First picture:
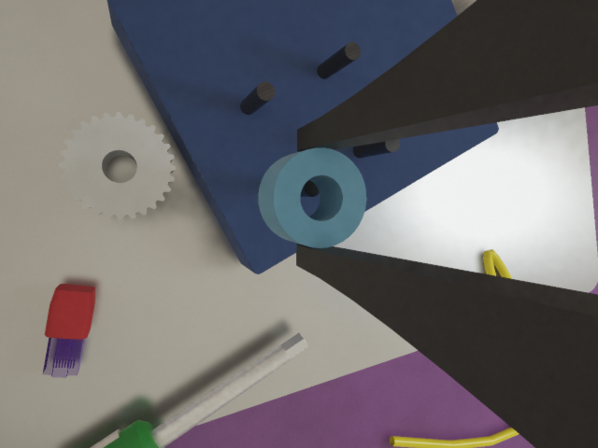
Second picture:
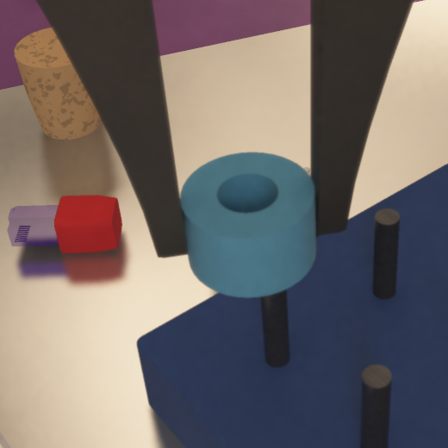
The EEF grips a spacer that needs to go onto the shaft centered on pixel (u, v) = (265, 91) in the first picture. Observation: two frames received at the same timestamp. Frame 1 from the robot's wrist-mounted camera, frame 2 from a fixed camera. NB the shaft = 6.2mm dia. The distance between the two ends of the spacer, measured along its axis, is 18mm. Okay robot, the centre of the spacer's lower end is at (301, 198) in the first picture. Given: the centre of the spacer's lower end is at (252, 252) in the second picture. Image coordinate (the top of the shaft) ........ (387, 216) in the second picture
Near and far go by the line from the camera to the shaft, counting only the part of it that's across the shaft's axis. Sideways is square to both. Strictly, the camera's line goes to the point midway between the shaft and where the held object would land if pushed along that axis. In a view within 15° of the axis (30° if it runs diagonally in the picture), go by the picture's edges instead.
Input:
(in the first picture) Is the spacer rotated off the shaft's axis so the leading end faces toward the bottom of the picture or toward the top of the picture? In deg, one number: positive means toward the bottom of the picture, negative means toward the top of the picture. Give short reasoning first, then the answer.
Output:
Leading end at (301, 198)
10 mm back along its center line: (312, 198)
If it were straight, that would be at (312, 198)
The difference has a component of 0.0 px toward the top of the picture
At about 3.21 px/mm, that's 0.0 / 3.21 = 0.0 mm
Its tail end leans asin(0.0 / 10) = 0° that way
So: 0
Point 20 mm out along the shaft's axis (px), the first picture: (284, 75)
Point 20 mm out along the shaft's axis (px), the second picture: (390, 152)
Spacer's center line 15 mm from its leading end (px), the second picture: (248, 202)
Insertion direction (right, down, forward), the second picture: [0.01, 0.76, 0.64]
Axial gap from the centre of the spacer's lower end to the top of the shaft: 4.9 mm
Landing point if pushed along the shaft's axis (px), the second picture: (253, 267)
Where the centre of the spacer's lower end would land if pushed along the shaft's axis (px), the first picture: (296, 198)
